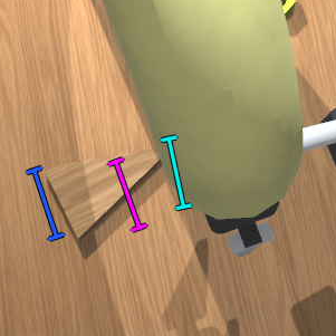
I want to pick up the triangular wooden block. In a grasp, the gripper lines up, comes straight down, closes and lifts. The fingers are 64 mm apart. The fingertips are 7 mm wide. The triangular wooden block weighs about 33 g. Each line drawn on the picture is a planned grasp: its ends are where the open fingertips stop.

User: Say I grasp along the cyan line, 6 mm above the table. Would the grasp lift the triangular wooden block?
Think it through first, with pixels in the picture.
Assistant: Open fingertips: [168, 138] and [183, 206]
Way in: clear.
The fingers overlap it by 8 mm from their tips.
Width at the pads: 4 mm
Once gripped, the pads press on it about 20° from head-on.
Weight: about 33 g
Center of mass: [100, 184], 71 mm horizontally from the middle of where it's gripped
The pads can hold that.
Answer: Yes.
